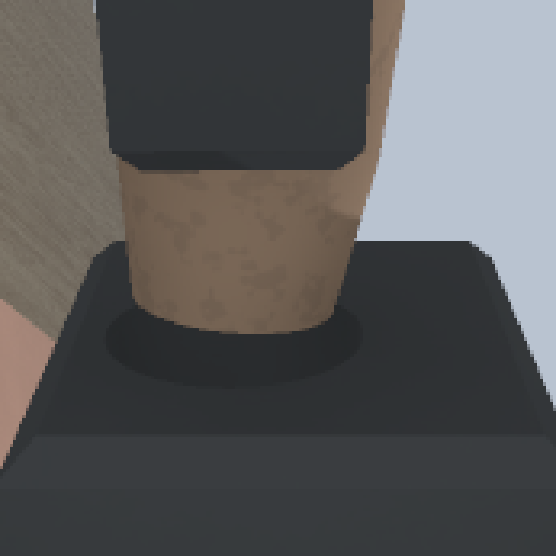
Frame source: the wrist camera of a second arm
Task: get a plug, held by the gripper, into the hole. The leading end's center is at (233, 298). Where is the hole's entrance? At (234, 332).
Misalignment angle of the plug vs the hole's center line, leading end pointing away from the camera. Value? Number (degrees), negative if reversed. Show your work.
If it were straight, the plug would be seen about 68° from end-on
It's seen about 72° from end-on
Its rear end leans 72 - 68 = 4° away from the camera, so its leading end points towards the camera
Answer: -4

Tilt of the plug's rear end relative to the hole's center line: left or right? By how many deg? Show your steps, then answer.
Leading end at (233, 298)
10 mm back along its center line: (245, 163)
If it were straight, that would be at (231, 165)
The difference has a component of 14.3 px right
At about 14.24 px/mm, that's 14.3 / 14.24 = 1.0 mm
Its rear end leans asin(1.0 / 10) = 6° that way, so its leading end points left
Answer: 6° right

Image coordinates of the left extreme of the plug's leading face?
(132, 290)

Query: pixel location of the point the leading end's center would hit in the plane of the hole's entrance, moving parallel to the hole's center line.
(234, 341)

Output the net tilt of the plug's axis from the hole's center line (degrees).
6
